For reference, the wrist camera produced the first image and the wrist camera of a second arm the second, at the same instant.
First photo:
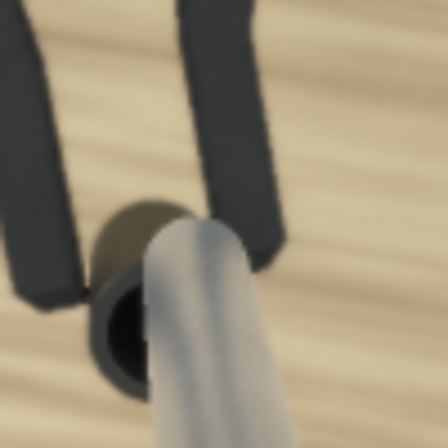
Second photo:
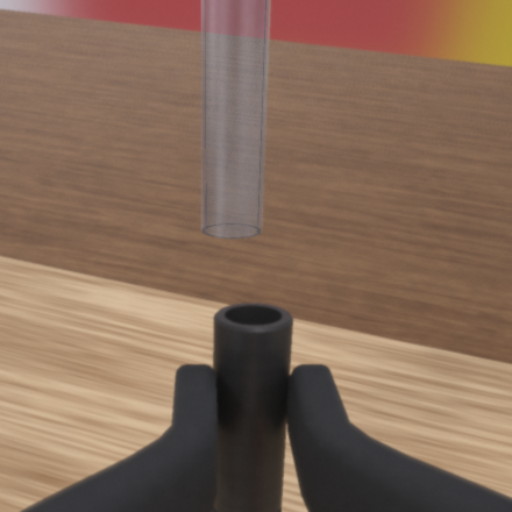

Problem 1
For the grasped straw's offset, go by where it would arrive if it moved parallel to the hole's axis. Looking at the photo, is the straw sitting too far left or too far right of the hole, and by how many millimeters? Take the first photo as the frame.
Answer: Too far right, 2.2 mm

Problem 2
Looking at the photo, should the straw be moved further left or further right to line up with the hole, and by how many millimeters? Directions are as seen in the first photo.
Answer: Further left, 2.2 mm

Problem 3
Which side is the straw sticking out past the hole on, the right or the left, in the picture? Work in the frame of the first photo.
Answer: right

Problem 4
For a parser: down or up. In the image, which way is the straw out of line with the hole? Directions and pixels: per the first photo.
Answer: up

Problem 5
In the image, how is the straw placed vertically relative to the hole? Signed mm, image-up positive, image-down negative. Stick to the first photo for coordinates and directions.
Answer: +6.8 mm
